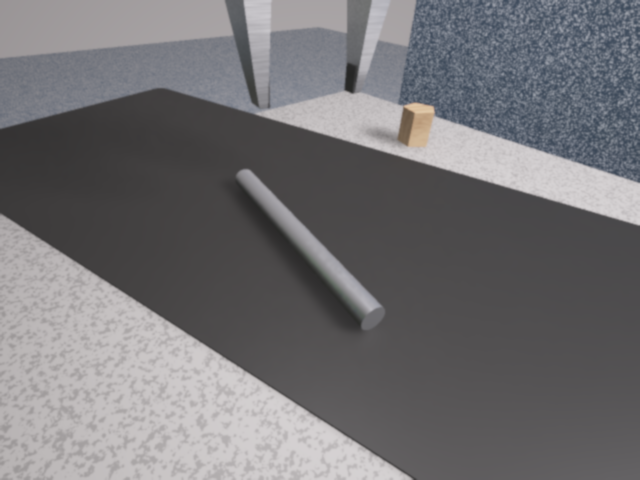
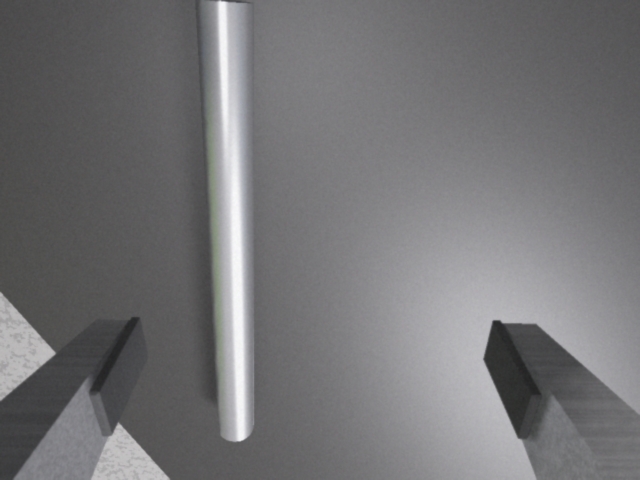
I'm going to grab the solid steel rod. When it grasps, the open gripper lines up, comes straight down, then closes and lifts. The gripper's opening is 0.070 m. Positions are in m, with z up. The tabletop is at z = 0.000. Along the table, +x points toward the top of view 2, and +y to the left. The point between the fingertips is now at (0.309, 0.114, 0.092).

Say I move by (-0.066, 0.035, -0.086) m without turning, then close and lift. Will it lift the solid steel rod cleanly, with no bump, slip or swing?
Yes

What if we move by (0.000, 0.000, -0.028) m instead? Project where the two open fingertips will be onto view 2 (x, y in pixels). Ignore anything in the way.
(181, 264) and (452, 266)

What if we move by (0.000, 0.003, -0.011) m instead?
(146, 304) and (456, 306)

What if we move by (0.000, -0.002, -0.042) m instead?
(203, 238) and (448, 241)

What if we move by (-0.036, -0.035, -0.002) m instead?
(318, 443) and (601, 445)

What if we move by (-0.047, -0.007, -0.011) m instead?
(216, 443) and (471, 445)

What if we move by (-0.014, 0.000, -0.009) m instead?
(168, 357) and (464, 359)
